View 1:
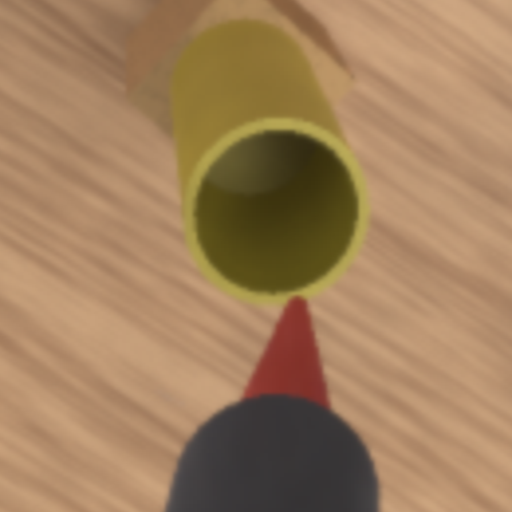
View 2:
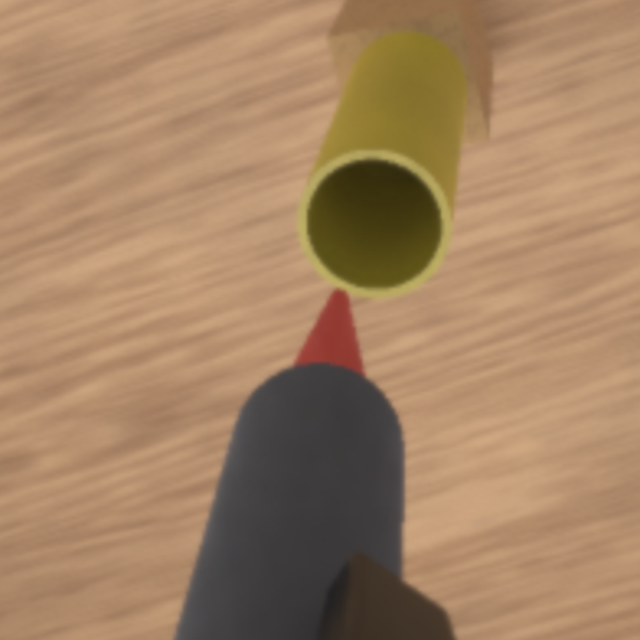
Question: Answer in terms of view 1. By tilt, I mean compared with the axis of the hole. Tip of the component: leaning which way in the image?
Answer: Right
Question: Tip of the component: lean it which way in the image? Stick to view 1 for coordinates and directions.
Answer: Left
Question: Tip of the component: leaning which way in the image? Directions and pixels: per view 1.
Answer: Right
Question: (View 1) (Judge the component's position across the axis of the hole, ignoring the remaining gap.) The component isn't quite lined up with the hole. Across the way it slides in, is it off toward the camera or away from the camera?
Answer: away
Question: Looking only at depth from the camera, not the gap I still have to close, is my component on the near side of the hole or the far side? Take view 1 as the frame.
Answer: It's on the far side.
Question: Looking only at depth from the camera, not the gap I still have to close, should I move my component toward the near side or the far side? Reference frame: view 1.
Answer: Toward the near side.
